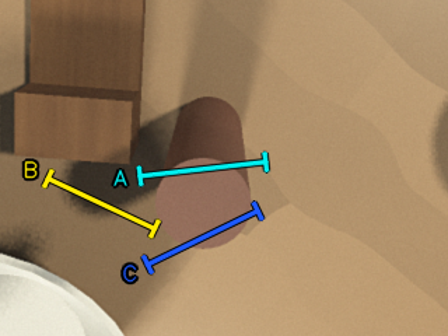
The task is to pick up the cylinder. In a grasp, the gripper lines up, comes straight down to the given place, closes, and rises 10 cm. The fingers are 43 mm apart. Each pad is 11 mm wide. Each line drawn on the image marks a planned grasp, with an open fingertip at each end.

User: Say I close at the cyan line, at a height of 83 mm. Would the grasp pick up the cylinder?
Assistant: Yes.
